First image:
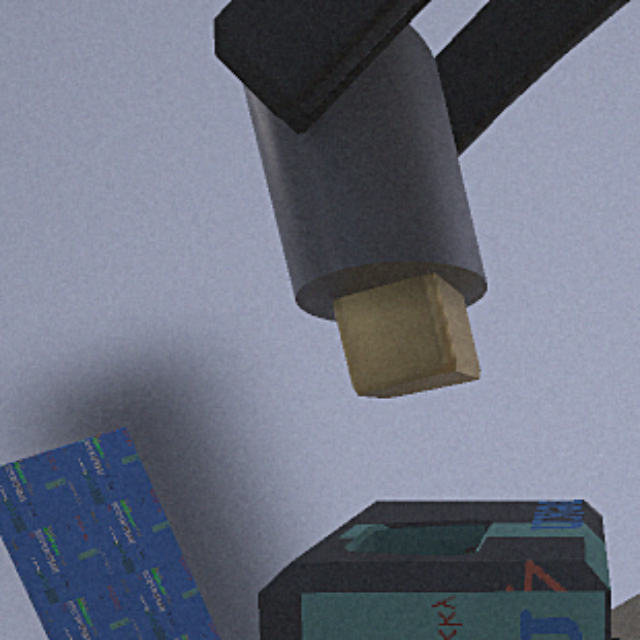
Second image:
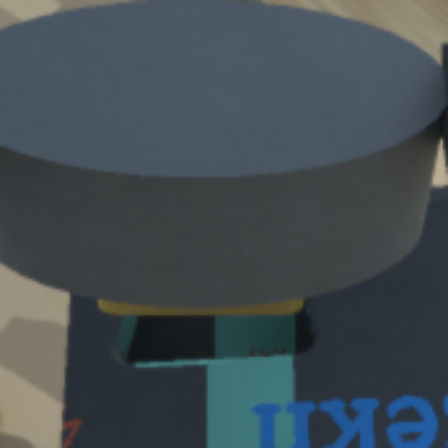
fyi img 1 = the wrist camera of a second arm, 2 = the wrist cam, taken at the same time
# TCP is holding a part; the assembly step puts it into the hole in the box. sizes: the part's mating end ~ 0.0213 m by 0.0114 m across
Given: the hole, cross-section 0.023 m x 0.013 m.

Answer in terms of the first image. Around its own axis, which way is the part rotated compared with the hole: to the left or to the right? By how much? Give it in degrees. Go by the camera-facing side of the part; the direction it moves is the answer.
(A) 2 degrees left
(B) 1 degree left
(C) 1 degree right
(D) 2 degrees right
A
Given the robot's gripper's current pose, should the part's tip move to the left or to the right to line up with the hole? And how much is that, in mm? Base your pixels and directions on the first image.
0 mm
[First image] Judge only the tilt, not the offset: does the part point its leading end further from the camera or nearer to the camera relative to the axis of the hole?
nearer
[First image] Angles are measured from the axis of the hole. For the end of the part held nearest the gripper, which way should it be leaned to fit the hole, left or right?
right
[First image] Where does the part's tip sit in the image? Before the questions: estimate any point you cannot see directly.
x=420, y=386
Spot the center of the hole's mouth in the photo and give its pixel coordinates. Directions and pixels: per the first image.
x=421, y=536
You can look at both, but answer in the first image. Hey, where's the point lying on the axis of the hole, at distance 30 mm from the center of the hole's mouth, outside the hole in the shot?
x=415, y=258
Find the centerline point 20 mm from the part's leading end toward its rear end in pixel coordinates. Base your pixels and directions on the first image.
x=377, y=203
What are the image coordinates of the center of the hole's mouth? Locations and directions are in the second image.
x=215, y=299
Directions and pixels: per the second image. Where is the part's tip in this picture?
x=204, y=265
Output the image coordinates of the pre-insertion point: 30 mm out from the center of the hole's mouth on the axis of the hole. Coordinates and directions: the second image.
x=190, y=228
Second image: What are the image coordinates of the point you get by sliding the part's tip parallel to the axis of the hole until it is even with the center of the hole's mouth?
x=216, y=301
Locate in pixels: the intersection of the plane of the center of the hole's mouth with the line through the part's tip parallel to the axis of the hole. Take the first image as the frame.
x=423, y=535
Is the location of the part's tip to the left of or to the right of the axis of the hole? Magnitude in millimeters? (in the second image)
0 mm
